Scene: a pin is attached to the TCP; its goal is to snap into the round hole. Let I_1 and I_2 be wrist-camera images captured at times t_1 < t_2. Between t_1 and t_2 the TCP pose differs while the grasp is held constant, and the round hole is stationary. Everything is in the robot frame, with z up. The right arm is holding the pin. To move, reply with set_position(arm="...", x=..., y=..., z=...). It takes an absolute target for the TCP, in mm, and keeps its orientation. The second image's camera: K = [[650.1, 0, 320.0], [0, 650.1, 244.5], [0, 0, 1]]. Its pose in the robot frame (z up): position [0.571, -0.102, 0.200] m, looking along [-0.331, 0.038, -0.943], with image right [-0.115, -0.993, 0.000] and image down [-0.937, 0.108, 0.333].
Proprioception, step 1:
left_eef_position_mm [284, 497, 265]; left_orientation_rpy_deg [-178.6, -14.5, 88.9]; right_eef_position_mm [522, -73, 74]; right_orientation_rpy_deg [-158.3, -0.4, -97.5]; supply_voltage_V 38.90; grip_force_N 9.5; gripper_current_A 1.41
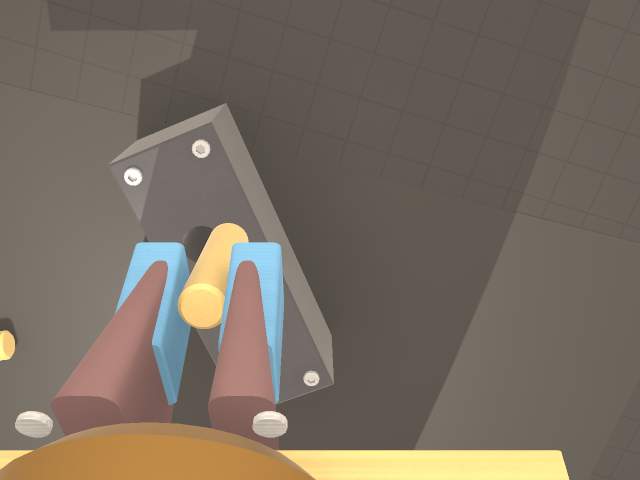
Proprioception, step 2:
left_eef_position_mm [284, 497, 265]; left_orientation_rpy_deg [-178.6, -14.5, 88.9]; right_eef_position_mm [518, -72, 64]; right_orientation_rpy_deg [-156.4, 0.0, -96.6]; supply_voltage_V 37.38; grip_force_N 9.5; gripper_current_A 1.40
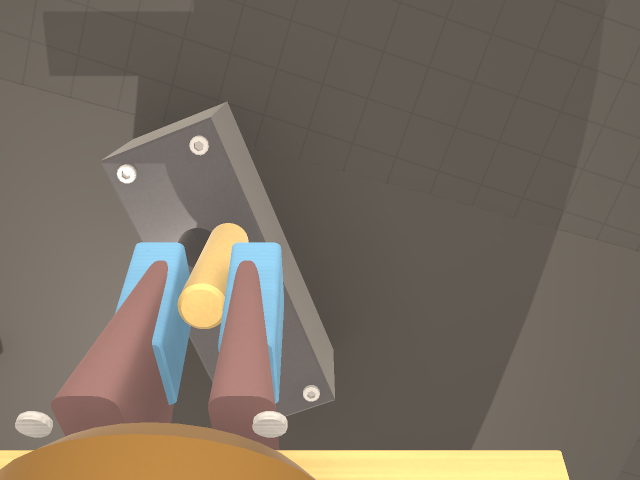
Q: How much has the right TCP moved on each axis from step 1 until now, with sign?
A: [-4, 1, -10]
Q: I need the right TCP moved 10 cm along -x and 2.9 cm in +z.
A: set_position(arm="right", x=418, y=-72, z=93)
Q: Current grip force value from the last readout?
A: 9.5 N
